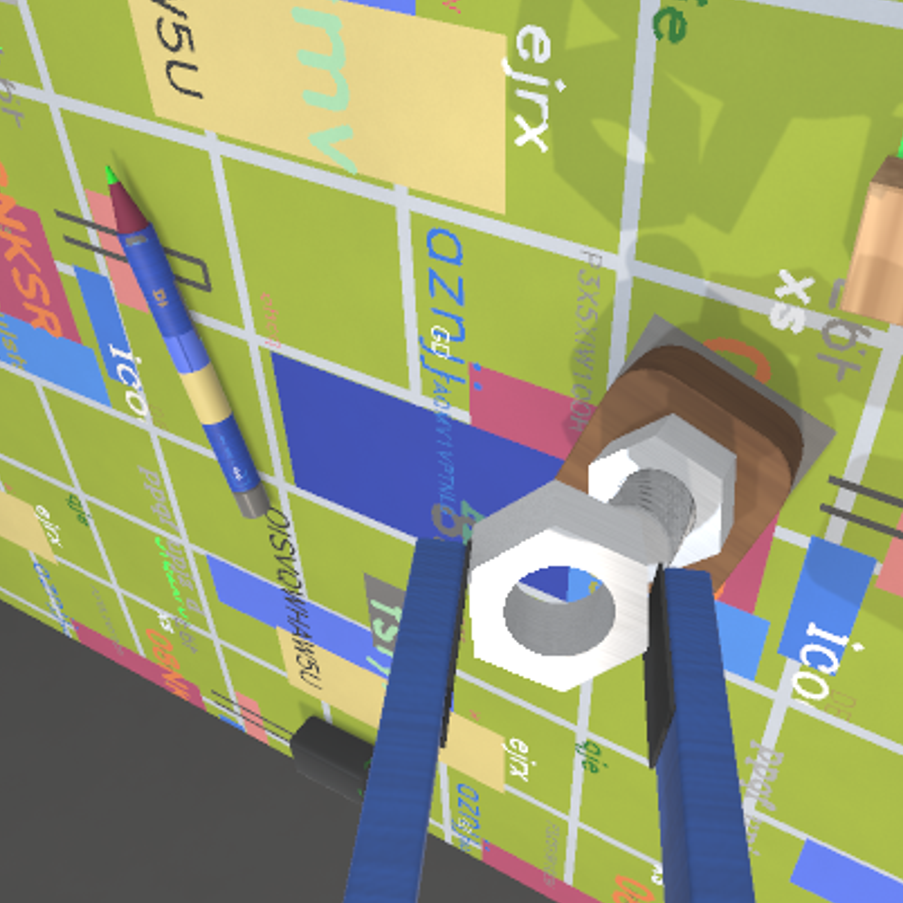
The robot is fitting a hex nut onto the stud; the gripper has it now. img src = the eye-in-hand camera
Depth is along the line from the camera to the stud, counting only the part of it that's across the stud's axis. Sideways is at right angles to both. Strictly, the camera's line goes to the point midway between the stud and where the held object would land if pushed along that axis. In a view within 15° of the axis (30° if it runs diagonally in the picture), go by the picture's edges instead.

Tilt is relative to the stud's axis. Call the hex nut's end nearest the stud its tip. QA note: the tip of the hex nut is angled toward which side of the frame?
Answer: Left

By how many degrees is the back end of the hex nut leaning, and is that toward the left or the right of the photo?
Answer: 20°, toward the right.

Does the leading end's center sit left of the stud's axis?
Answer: yes

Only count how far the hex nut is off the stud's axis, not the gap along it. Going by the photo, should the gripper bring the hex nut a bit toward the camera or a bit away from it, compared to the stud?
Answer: A bit away from the camera, 2 mm.

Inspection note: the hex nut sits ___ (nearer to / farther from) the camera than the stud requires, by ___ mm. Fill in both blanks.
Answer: Nearer to, 2 mm

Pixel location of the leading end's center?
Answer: [558, 560]

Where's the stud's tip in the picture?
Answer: [628, 547]

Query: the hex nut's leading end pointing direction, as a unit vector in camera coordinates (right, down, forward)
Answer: [-0.01, -0.46, 0.89]

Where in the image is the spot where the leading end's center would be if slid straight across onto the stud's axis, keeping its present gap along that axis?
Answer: [594, 598]
